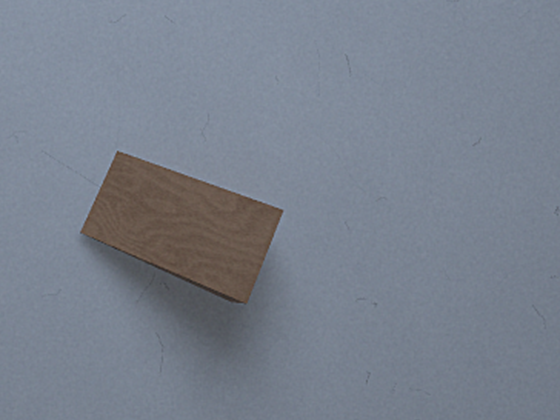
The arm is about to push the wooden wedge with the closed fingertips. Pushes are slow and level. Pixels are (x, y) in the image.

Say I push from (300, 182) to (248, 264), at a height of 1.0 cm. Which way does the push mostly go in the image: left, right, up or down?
down

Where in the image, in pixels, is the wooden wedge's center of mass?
(197, 233)

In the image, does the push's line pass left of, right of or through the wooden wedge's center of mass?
Right of it

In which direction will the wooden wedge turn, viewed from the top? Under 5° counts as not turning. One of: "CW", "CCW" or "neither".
CW
